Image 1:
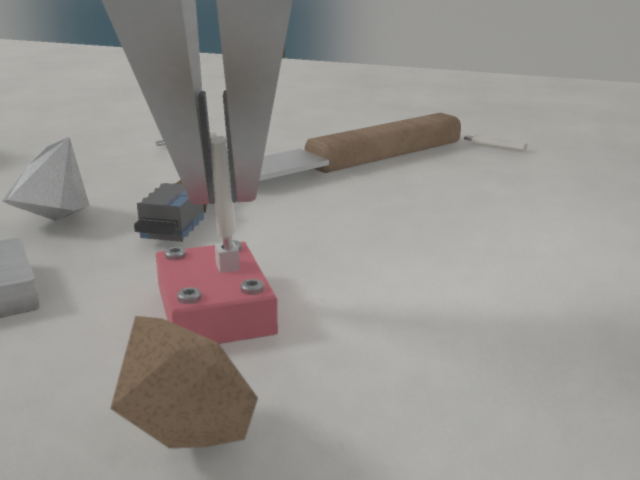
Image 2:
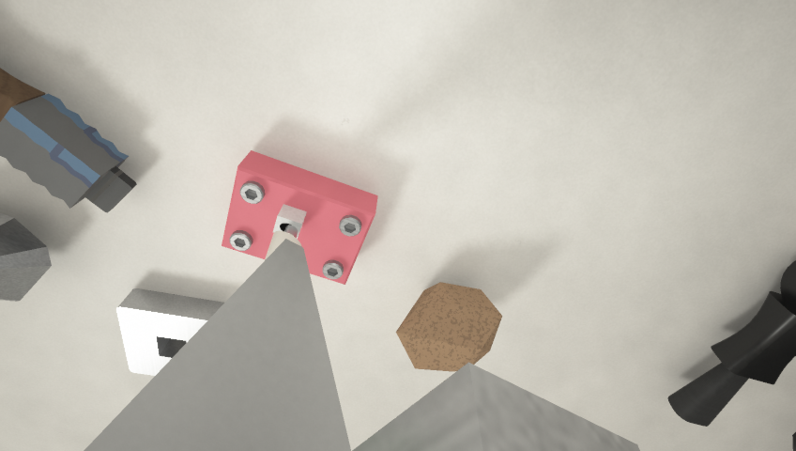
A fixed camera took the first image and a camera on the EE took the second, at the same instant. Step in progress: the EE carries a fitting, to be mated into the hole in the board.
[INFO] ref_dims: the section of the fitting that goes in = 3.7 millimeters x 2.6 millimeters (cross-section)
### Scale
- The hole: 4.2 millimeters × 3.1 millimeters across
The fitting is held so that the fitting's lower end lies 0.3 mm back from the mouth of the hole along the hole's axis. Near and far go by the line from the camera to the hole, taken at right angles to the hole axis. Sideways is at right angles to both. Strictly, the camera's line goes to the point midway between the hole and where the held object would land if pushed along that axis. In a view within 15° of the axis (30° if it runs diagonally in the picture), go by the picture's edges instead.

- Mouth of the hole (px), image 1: (226, 246)
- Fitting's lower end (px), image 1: (228, 247)
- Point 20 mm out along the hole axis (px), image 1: (223, 180)
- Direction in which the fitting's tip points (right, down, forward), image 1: [0.03, 0.89, 0.45]
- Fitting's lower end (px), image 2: (292, 229)
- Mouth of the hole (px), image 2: (287, 228)
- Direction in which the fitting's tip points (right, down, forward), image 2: [0.00, -0.58, 0.81]
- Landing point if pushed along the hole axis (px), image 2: (292, 229)
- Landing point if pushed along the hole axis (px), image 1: (228, 248)
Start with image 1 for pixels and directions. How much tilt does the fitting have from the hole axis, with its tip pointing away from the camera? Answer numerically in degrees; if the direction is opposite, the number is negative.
3
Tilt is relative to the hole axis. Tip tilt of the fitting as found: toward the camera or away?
As found, the tip is tilted 3° away from the camera.
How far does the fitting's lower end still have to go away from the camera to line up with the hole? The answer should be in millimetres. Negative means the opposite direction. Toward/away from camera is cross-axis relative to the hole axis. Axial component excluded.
1.3
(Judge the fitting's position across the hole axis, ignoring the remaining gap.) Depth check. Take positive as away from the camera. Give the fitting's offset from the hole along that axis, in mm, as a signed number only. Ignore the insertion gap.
-1.3
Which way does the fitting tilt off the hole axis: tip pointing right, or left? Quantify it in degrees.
Right, 2°
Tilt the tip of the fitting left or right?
Left
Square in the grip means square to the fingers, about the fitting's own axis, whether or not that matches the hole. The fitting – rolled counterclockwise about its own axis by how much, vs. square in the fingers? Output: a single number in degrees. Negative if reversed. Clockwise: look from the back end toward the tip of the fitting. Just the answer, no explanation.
-11
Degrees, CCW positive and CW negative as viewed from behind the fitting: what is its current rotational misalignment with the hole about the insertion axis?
-25°
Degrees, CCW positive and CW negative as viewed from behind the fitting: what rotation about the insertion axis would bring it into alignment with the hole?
25°
